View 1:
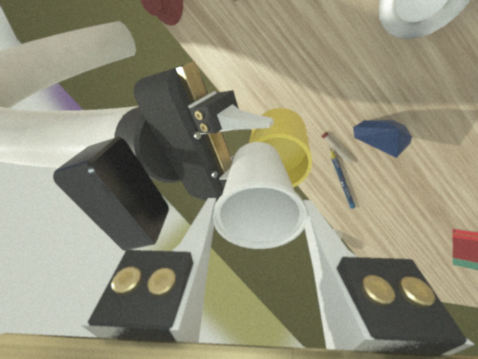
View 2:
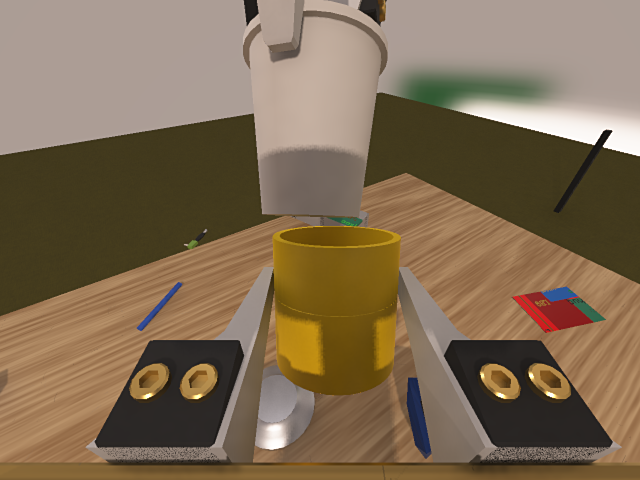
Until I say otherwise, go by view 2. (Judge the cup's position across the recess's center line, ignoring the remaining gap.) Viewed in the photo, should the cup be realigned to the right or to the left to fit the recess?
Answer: Right
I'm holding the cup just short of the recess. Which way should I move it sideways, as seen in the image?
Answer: Right.
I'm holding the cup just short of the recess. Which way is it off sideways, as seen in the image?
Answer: Left.
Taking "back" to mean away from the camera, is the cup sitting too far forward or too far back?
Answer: too far forward
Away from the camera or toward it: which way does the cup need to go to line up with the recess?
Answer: away
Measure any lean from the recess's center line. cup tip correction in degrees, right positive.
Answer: 2
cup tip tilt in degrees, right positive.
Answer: -2
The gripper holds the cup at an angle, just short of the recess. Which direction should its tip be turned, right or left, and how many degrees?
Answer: Right, 2 degrees
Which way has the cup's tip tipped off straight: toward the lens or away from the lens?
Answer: Toward the lens, by 7°.
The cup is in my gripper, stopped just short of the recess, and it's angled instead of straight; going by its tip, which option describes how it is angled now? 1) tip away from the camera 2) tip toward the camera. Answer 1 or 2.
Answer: 2
